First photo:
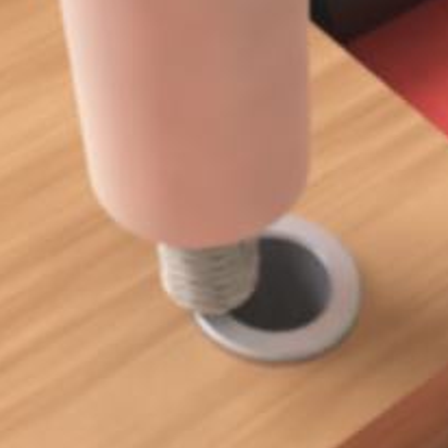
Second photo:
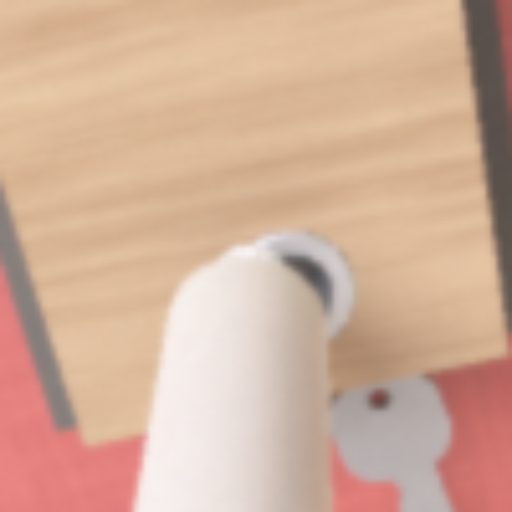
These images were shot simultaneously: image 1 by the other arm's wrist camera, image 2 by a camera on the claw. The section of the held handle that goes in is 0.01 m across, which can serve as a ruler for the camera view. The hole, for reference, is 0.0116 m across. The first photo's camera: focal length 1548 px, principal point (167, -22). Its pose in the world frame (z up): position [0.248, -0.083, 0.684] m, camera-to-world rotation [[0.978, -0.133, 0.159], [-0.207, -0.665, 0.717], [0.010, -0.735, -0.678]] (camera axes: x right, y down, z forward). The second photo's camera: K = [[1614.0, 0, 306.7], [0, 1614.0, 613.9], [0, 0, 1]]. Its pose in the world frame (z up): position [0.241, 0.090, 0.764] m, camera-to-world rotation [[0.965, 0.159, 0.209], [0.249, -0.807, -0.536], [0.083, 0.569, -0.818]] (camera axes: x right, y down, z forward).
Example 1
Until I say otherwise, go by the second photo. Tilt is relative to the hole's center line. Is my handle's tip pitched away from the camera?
Yes.
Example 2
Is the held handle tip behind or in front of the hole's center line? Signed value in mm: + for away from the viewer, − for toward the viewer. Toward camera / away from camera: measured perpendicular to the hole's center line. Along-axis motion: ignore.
-4
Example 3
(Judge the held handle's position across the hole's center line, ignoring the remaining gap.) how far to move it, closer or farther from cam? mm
farther, 4 mm
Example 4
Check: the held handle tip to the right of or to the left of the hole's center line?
left
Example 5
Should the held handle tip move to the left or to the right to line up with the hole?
right
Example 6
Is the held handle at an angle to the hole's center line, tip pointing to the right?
yes
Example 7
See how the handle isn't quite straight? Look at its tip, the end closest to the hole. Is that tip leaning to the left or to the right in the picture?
Right
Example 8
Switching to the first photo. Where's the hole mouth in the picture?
(273, 280)
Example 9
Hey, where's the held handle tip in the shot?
(210, 274)
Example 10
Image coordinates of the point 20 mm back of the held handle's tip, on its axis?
(198, 145)
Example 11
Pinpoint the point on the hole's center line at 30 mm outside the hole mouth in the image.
(293, 72)
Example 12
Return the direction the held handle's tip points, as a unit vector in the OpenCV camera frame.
[0.07, 0.72, 0.69]
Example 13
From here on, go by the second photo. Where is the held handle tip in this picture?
(251, 277)
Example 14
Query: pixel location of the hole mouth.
(291, 295)
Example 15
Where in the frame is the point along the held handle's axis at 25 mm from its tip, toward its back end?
(246, 354)
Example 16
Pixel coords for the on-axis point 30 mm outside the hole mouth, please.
(310, 395)
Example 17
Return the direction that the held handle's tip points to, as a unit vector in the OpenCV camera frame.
[0.00, -0.56, 0.83]
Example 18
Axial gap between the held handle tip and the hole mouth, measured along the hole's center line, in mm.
1 mm
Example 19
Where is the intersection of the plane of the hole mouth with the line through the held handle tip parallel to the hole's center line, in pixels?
(251, 275)
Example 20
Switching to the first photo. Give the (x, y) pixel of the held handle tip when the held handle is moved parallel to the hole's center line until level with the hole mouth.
(210, 277)
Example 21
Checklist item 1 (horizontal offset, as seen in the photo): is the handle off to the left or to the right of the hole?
Left
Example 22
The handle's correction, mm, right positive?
6 mm
